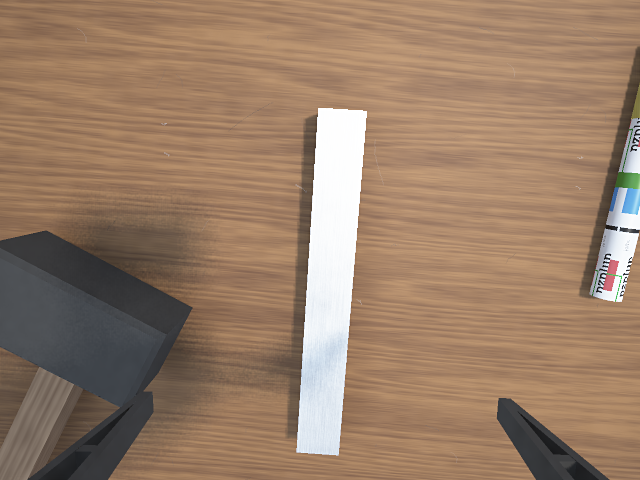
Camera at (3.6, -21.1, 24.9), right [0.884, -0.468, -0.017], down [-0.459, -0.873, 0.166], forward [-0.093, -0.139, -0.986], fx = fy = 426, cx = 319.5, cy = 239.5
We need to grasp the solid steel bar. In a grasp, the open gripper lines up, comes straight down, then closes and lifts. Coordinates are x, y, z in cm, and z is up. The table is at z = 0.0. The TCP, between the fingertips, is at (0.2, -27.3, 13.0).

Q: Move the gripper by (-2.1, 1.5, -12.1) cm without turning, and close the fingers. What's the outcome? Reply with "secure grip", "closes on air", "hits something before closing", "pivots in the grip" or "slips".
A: secure grip

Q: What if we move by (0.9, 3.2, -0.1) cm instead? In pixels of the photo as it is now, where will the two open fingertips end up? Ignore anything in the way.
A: (124, 297) and (479, 302)

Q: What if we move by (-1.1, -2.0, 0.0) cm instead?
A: (157, 468) and (492, 475)

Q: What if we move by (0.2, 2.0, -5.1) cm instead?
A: (182, 294) and (434, 298)
